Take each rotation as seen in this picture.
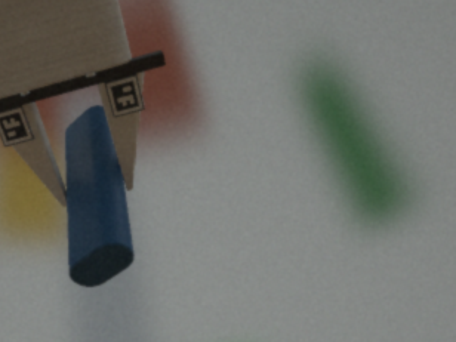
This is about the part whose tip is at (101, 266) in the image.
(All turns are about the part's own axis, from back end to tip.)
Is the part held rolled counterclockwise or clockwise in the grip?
Counterclockwise
